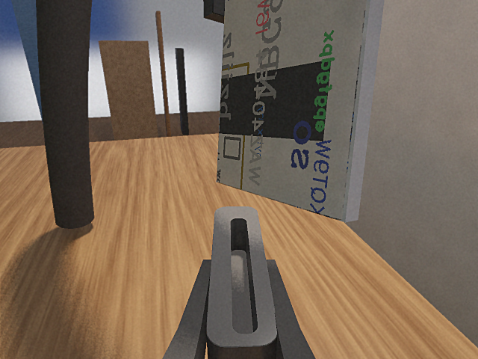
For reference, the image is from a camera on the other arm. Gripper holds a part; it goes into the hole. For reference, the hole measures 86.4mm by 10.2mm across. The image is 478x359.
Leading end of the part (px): (271, 196)
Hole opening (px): (241, 261)
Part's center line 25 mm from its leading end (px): (275, 142)
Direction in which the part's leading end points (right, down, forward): [-0.06, 0.99, 0.15]
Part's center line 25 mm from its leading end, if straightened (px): (273, 144)
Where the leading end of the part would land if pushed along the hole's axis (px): (267, 262)
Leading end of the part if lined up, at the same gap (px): (241, 196)
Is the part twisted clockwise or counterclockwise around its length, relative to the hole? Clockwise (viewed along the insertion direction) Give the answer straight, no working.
Counterclockwise
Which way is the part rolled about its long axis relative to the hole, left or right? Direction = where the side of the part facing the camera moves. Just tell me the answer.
Right
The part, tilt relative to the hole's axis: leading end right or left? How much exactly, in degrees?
2 degrees left
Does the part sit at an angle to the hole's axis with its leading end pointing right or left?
Left
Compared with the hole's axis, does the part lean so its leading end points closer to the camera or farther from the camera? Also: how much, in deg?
15 degrees closer
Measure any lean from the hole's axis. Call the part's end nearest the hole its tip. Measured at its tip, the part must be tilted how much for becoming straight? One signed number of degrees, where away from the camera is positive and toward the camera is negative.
+15°
